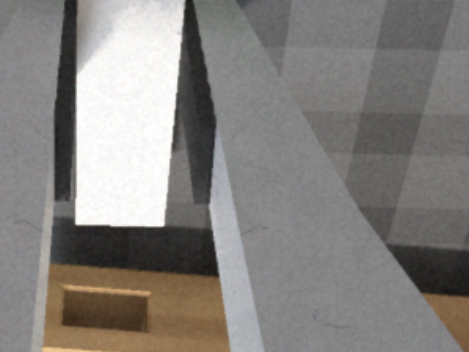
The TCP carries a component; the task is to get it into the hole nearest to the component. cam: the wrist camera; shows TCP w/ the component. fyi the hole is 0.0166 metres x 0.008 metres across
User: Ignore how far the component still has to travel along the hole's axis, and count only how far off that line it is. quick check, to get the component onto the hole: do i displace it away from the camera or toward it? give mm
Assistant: toward the camera, 6.3 mm
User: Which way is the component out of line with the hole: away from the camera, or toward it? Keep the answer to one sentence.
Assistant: It is out of line away from the camera.
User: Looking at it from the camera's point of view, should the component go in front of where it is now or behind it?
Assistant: front
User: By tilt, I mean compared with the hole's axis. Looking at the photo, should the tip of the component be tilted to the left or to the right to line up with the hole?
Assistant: To the left.
